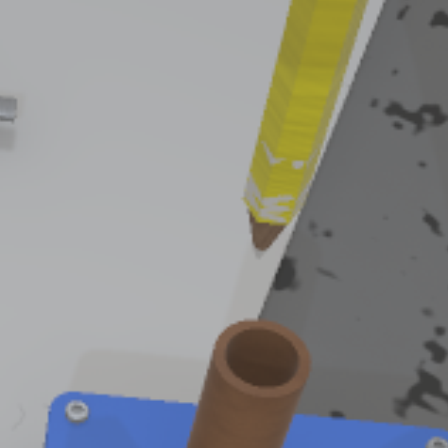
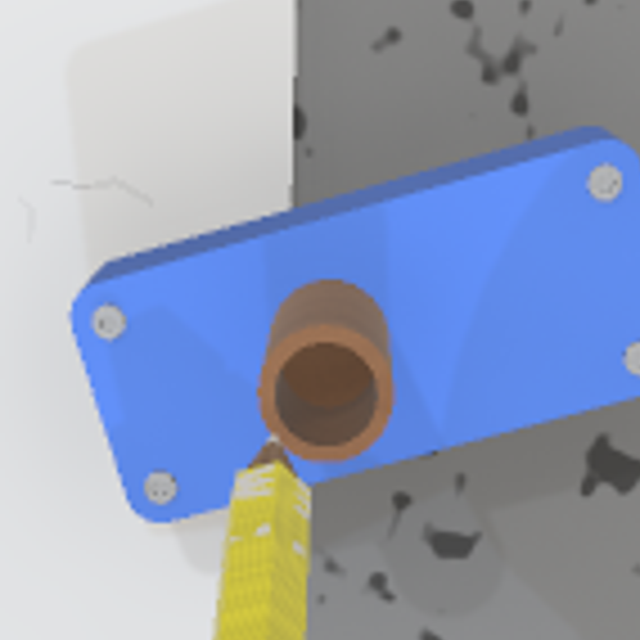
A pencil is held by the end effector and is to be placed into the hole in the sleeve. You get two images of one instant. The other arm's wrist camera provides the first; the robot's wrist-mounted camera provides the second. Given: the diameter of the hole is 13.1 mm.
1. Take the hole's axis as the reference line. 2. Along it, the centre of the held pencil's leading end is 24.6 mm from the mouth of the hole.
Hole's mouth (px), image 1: (262, 357)
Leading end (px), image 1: (258, 256)
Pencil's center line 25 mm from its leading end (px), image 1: (282, 169)
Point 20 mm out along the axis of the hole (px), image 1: (285, 284)
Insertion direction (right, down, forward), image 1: [-0.06, 0.57, 0.82]
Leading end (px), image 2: (273, 438)
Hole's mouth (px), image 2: (325, 395)
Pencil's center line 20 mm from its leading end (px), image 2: (267, 514)
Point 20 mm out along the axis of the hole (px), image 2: (323, 430)
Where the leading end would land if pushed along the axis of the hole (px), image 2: (281, 395)
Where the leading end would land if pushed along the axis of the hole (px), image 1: (231, 347)
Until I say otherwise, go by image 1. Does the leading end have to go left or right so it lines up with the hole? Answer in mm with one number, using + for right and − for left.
5.6
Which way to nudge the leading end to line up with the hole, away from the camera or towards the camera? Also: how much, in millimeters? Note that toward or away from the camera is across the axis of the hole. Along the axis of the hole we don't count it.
0.2 mm towards
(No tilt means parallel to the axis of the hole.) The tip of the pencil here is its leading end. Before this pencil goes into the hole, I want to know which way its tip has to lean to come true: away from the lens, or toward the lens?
Toward the lens
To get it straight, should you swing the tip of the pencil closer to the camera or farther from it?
closer
